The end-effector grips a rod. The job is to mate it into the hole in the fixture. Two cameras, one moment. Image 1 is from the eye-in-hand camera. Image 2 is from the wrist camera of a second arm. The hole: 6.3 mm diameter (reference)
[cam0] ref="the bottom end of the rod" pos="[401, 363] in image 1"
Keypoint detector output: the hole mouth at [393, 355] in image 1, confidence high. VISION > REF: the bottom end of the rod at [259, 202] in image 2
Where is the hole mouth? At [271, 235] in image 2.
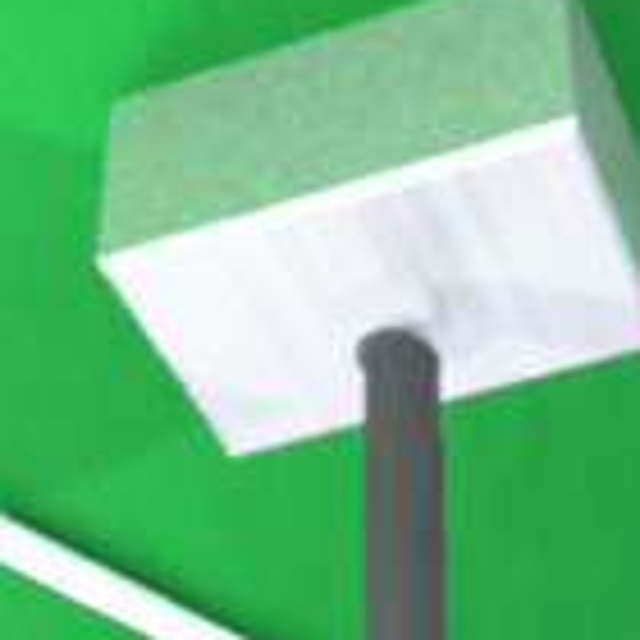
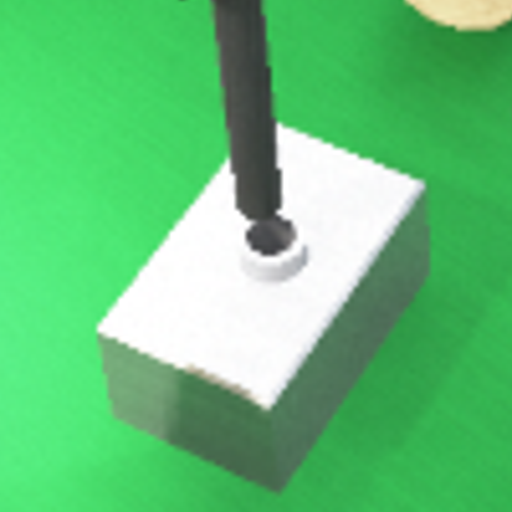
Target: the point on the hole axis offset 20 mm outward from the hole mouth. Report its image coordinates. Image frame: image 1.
[395, 560]
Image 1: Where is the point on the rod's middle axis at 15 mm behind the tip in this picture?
[403, 518]
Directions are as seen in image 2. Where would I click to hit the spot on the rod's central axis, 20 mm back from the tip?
[247, 92]
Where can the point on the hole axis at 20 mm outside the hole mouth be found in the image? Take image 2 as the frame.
[259, 126]
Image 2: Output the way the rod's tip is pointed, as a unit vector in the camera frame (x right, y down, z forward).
[0.03, 0.72, 0.69]
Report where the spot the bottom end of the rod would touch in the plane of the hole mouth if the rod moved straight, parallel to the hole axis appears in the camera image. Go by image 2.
[261, 219]
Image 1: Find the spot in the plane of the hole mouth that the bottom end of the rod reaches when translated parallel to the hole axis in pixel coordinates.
[401, 330]
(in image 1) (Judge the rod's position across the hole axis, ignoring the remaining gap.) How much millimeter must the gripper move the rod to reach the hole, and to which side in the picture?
0.6 mm to the left
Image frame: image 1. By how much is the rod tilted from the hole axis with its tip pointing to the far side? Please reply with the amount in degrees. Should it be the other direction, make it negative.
0
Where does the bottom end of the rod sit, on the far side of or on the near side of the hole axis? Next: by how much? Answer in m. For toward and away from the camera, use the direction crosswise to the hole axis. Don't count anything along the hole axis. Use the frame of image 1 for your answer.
0.0027 m to the near side
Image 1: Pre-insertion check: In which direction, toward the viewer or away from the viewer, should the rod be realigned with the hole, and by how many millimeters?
Away from the viewer, 2.7 mm
